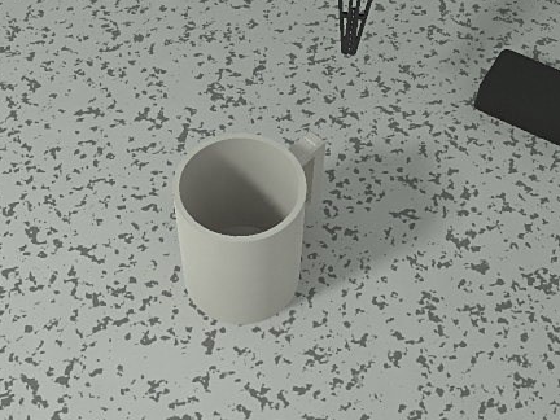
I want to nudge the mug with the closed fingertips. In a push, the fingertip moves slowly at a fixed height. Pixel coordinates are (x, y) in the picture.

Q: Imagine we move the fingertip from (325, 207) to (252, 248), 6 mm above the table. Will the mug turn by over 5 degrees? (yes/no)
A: yes
